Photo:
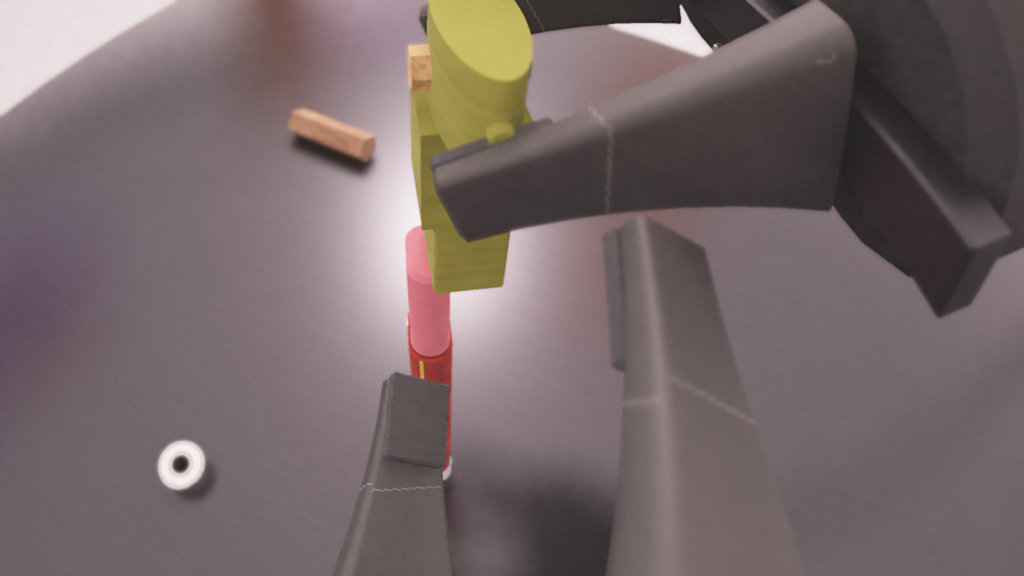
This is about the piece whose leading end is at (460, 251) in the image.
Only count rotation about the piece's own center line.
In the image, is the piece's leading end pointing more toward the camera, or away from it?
Away
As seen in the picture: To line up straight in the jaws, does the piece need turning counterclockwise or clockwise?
Clockwise
